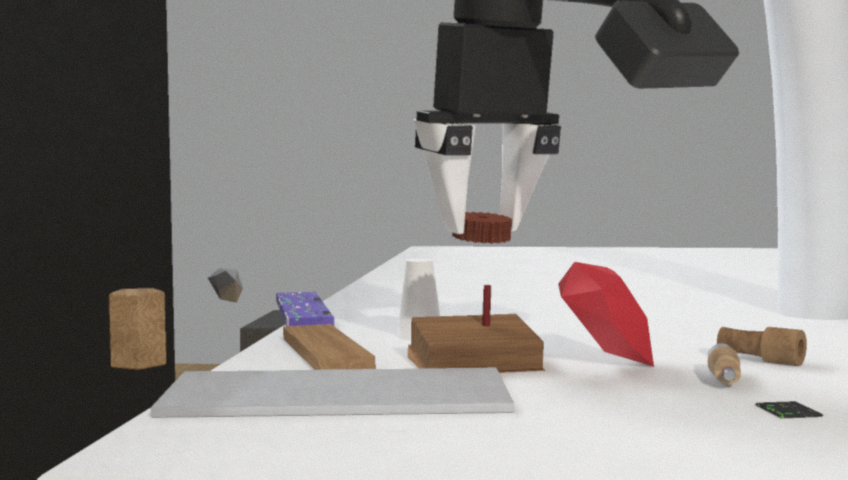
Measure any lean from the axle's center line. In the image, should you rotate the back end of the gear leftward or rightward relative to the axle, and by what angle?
Leftward, 2°
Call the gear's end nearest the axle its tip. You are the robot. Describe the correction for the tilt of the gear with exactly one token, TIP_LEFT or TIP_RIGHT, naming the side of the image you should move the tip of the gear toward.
TIP_RIGHT
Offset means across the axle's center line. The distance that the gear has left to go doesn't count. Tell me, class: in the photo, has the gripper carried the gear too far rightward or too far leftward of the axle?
It has carried it too far leftward.
